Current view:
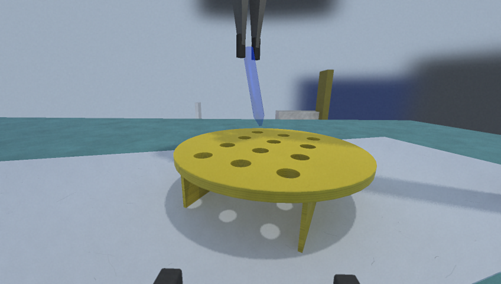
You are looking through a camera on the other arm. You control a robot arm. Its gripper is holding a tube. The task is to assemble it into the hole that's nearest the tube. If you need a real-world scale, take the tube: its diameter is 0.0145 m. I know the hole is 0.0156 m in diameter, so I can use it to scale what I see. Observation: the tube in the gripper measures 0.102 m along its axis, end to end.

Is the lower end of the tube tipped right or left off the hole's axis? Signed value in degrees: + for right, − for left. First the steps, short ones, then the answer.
Lower end at x=260, y=126
50 mm back along its center line: x=254, y=88
If it were straight, that would be at x=261, y=87
The difference has a component of 7.5 px left
At about 0.77 px/mm, that's 7.5 / 0.77 = 9.7 mm
Its back end leans asin(9.7 / 50) = 11° that way, so its lower end points right
Answer: 11
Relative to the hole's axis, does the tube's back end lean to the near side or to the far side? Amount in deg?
far side, 12 deg
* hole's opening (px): x=257, y=132
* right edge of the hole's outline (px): x=263, y=132
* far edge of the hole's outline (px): x=257, y=131
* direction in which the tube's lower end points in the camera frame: [0.17, 0.98, 0.05]
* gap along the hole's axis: 7.7 mm
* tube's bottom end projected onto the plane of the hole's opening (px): x=260, y=131
